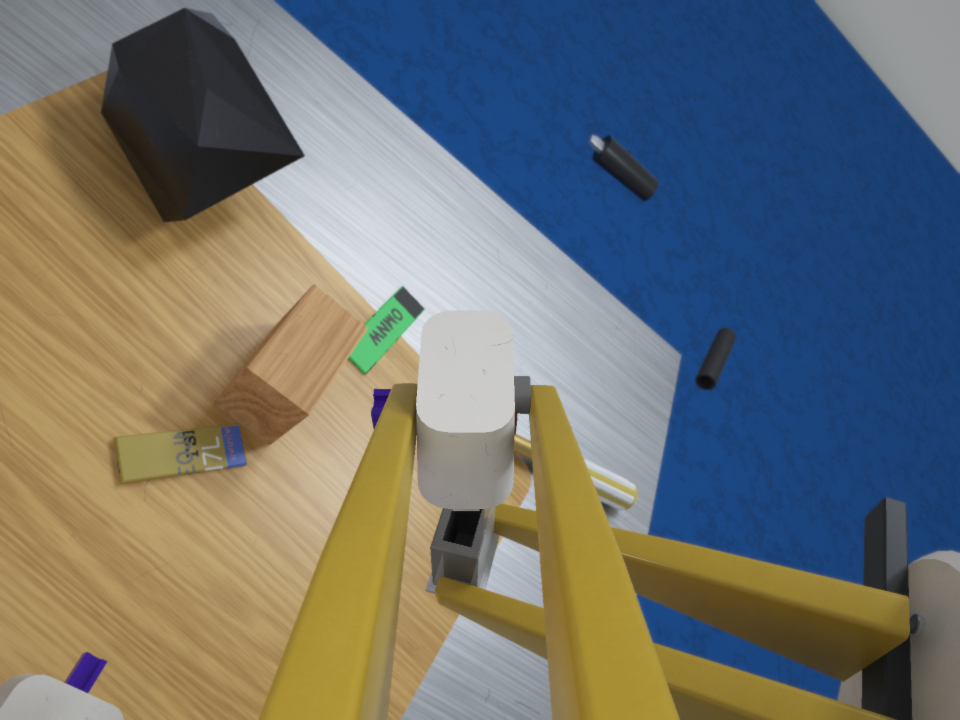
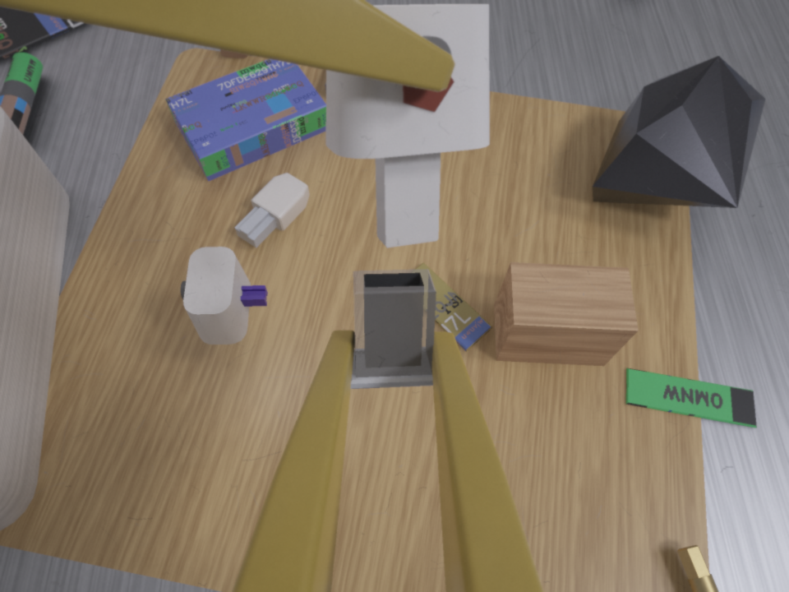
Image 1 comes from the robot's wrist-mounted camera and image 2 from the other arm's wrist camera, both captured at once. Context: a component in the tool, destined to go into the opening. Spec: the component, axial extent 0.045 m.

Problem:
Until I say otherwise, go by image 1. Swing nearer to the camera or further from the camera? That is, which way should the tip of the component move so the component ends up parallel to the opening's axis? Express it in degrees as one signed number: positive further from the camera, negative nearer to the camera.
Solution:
-1
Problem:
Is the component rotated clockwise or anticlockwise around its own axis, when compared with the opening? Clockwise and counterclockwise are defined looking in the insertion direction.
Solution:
Anticlockwise
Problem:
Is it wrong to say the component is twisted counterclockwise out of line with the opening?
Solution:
No
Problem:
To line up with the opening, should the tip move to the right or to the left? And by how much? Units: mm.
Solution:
Left, 1 mm
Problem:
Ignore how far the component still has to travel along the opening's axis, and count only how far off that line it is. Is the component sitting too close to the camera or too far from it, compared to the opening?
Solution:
Too far
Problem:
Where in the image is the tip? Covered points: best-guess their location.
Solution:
[466, 488]
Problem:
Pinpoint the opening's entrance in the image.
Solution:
[464, 519]
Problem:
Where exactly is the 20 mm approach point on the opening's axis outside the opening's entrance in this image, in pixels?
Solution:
[464, 475]
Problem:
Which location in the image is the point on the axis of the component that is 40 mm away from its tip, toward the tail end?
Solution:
[466, 384]
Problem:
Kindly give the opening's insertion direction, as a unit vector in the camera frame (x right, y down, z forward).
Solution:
[-0.01, 0.65, 0.76]
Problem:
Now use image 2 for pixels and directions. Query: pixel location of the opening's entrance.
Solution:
[393, 279]
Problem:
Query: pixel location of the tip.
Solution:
[407, 239]
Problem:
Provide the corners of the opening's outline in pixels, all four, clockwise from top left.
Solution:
[363, 274], [420, 272], [424, 285], [364, 287]
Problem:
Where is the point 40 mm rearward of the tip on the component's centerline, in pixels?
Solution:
[407, 37]
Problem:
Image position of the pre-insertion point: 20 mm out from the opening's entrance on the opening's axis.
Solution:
[394, 191]
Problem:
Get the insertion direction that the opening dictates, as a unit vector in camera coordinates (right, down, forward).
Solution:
[-0.01, 0.90, 0.45]
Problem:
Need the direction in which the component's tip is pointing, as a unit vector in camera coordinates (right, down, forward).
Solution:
[0.01, 0.89, 0.45]
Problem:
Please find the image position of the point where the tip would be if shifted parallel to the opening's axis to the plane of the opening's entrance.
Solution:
[406, 279]
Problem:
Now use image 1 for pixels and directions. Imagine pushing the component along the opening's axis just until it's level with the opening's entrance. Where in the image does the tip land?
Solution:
[466, 508]
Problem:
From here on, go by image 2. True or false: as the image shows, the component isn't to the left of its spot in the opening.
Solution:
True
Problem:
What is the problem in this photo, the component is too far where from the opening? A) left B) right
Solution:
B
